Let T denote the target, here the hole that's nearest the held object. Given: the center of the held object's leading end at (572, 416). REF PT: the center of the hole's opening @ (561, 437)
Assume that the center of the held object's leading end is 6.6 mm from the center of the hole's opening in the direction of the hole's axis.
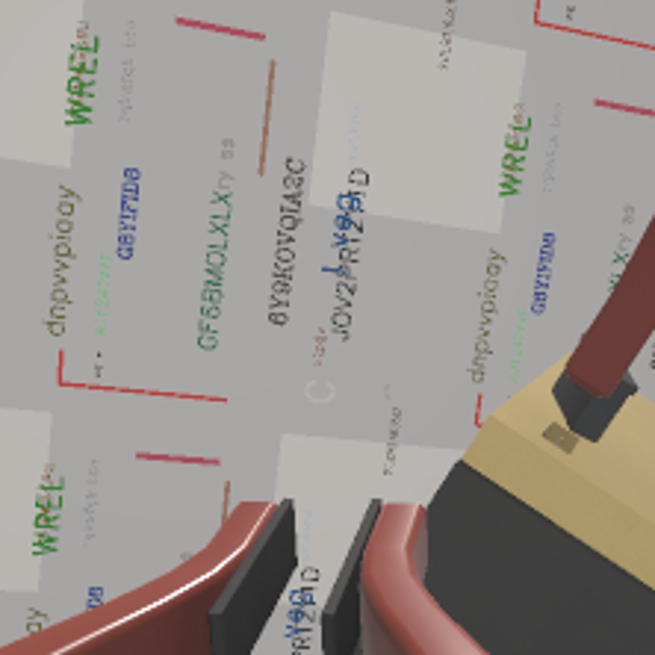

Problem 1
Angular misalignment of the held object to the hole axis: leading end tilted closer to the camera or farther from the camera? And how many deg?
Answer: 5 degrees farther
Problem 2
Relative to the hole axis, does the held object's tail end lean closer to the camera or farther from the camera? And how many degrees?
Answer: 5 degrees closer
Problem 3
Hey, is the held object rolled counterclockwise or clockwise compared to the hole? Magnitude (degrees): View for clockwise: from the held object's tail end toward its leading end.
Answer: 26 degrees counterclockwise
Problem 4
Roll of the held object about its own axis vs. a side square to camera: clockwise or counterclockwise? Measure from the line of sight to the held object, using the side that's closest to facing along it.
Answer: Counterclockwise
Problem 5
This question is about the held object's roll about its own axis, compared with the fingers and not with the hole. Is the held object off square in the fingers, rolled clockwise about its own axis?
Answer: No
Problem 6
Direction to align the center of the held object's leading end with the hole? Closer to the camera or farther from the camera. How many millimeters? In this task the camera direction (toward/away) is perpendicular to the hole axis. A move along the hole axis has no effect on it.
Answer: Unclear from this view: probably between 2.0 mm closer and 12.0 mm farther. A closer look or another angle would help.
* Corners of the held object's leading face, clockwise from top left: (549, 389), (575, 402), (597, 444), (569, 431)
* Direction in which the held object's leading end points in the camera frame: [-0.52, 0.80, 0.30]
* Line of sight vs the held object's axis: 74 degrees
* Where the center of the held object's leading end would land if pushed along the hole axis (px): (555, 442)
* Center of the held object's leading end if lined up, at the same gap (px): (578, 411)
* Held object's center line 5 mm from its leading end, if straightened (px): (586, 396)
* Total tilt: 5 degrees
